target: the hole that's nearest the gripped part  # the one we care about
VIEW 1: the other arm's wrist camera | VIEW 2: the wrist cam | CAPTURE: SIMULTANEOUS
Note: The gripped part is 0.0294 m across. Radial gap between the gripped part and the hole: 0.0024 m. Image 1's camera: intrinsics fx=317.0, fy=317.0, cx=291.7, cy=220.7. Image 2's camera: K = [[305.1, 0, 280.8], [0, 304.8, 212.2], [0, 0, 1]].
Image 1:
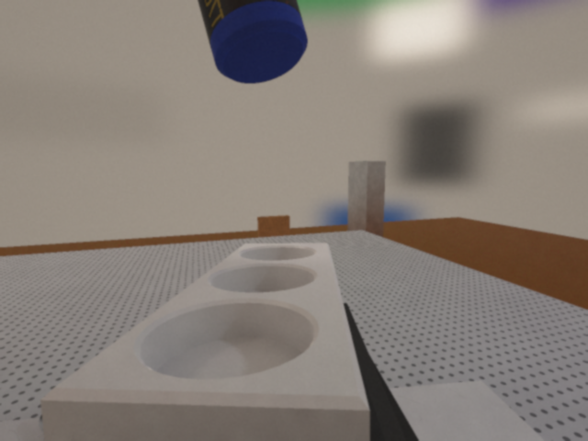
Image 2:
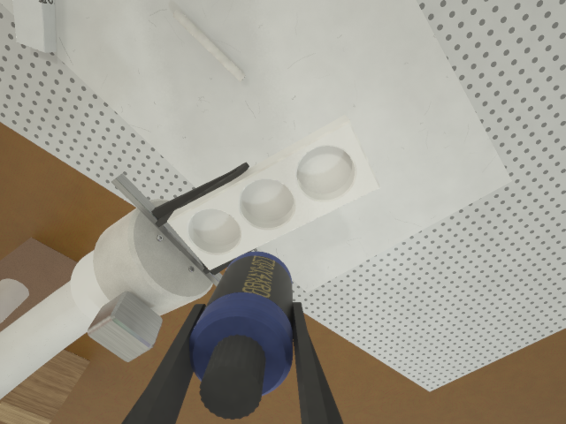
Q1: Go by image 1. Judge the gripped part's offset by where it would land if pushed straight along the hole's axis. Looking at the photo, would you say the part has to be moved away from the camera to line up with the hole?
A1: Yes
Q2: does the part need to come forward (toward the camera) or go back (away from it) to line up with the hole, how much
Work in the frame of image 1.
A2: back, 1.7 mm
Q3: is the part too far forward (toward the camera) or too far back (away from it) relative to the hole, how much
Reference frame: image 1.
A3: too far forward, 1.7 mm
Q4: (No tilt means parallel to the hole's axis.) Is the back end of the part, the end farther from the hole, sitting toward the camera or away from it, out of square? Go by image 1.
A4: Away from it
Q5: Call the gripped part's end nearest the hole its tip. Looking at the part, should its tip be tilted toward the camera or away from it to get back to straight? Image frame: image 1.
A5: away
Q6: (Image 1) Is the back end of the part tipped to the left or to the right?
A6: left
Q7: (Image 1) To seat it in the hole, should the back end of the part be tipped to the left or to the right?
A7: right
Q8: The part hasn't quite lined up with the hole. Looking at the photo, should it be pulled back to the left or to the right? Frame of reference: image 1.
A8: It should be pulled back to the left.
